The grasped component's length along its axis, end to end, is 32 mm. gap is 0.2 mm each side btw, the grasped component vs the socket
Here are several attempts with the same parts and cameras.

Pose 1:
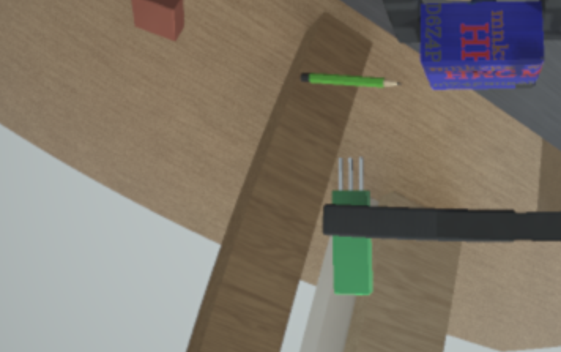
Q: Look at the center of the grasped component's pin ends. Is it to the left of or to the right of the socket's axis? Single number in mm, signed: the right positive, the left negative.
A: -32.6
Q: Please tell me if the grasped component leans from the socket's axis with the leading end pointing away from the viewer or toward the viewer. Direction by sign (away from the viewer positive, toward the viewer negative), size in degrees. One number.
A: -2
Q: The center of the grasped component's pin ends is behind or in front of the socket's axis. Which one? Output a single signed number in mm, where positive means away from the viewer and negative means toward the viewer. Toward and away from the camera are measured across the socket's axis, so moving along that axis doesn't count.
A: -2.3
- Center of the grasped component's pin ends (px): [350, 157]
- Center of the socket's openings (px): [485, 71]
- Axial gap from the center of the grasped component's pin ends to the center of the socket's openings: 21.9 mm

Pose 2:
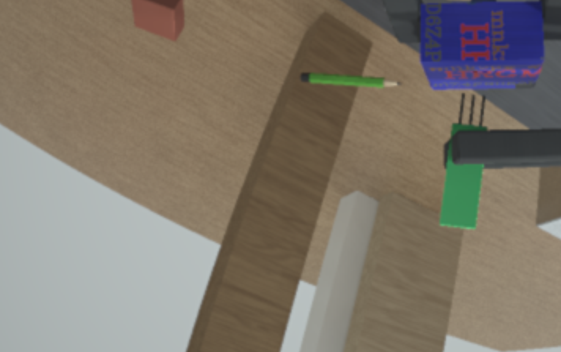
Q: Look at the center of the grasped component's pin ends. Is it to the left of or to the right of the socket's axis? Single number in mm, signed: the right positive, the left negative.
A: -2.9
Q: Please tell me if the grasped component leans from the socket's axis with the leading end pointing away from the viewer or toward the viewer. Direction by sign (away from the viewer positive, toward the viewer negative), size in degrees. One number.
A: 0
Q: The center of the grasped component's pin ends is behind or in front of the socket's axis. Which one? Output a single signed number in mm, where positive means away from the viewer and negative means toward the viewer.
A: -1.0
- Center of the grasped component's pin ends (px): [473, 94]
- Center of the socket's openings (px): [485, 71]
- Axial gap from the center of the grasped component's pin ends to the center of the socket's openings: 6.1 mm

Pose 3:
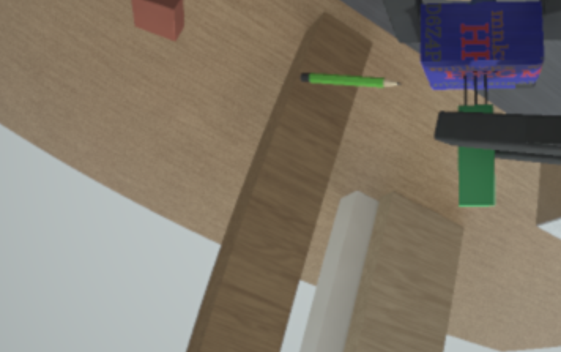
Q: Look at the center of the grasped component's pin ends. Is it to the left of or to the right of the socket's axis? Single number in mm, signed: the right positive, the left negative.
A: -2.5
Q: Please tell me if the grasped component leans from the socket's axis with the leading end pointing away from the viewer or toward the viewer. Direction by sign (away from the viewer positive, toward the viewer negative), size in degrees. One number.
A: -1
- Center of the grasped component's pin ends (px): [475, 75]
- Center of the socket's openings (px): [485, 71]
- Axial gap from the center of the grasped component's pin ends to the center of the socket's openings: 0.9 mm

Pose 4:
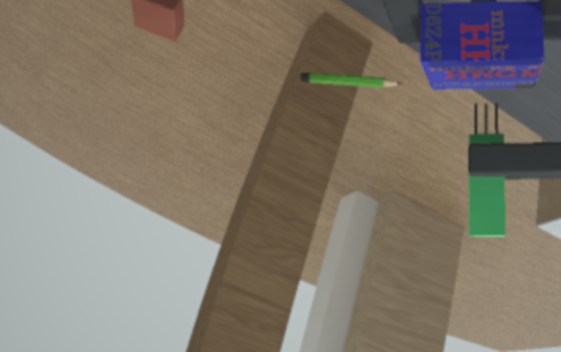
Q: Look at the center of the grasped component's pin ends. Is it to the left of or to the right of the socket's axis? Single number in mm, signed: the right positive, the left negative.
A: 0.0
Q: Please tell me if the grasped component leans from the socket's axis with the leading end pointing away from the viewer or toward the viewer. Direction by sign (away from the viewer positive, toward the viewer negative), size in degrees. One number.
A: 0
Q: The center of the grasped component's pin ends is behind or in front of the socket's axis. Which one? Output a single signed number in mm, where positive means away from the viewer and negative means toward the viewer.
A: 0.0
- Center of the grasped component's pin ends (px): [485, 103]
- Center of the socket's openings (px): [485, 71]
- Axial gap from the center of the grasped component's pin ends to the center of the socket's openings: 8.1 mm

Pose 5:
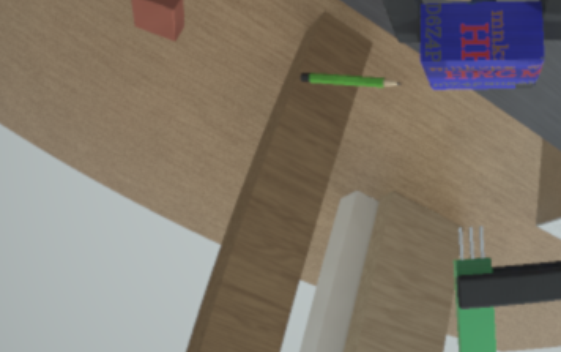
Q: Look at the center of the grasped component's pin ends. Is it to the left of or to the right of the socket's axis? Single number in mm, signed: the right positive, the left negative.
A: -4.1
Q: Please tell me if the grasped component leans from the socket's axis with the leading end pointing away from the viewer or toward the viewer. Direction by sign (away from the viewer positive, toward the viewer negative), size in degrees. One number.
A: -2
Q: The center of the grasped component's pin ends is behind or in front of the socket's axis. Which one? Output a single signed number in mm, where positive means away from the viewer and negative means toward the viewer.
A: 0.1
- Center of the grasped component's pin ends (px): [470, 226]
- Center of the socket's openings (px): [485, 71]
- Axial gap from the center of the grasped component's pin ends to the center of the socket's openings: 38.2 mm
